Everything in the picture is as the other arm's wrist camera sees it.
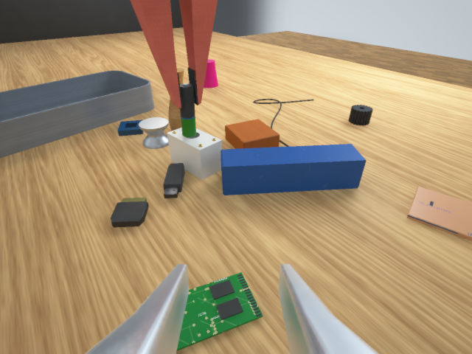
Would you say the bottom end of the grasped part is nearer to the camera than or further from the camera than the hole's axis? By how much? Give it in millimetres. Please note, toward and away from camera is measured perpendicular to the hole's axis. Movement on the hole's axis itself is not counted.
Can't tell exactly from this view: somewhere between 4 mm nearer and 6 mm further. A closer look or another angle would help.

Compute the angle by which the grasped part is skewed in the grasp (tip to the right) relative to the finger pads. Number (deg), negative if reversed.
-3

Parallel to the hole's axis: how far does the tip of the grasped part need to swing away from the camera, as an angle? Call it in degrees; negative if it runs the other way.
1
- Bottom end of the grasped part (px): x=189, y=134
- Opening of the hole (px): x=192, y=135
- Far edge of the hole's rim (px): x=191, y=131
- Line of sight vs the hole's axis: 64°
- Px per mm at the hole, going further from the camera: 0.4
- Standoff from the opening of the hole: 2 mm
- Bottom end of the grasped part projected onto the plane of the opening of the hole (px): x=189, y=136
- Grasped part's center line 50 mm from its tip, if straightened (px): x=184, y=85
